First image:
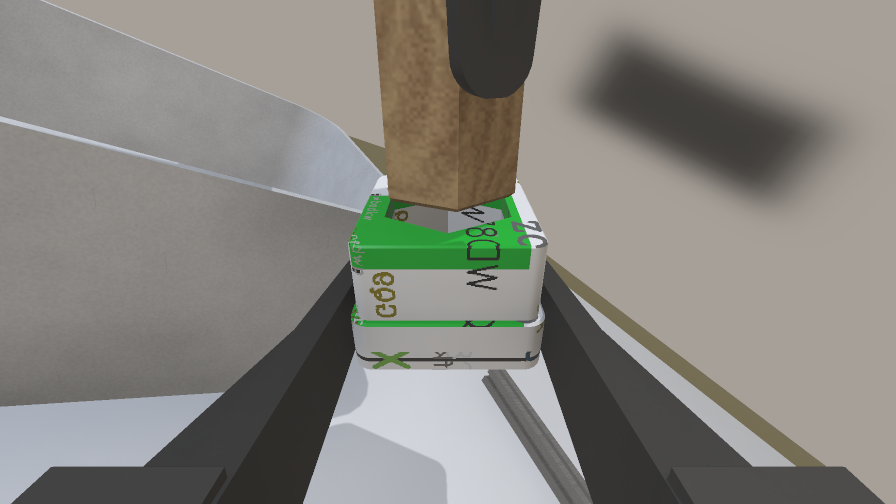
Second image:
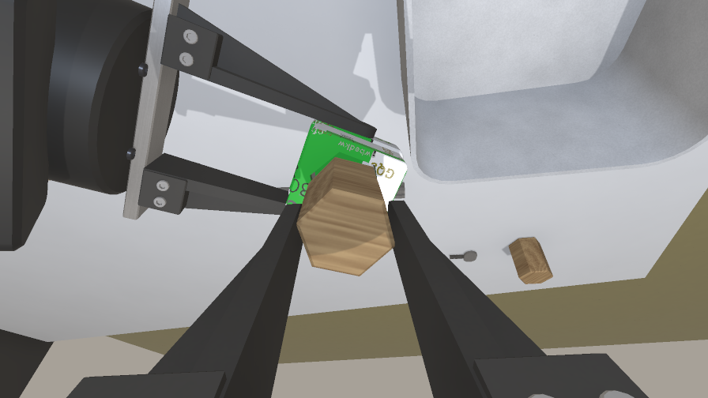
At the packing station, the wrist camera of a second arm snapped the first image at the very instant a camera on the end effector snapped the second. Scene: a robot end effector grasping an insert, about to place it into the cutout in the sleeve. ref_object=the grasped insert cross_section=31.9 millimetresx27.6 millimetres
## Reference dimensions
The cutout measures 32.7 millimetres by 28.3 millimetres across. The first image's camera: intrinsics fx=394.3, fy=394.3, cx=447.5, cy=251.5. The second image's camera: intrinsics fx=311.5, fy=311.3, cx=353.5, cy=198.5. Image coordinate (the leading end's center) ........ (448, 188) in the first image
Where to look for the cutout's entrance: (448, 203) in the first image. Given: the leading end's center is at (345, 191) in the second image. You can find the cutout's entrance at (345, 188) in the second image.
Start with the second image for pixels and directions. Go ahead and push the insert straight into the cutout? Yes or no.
No. Twist the insert 6° clockwise, as seen from its rear end. Then push it straight in.
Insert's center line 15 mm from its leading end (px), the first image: (448, 122)
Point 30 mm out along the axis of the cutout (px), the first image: (448, 65)
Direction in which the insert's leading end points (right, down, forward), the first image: [0.00, 0.88, 0.48]
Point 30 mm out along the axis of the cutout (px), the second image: (346, 217)
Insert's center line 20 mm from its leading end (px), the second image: (346, 210)
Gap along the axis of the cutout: 4 mm
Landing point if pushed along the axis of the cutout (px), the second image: (345, 188)
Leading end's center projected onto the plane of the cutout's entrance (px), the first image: (448, 203)

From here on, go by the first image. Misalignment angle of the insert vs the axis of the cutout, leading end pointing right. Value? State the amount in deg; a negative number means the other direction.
0
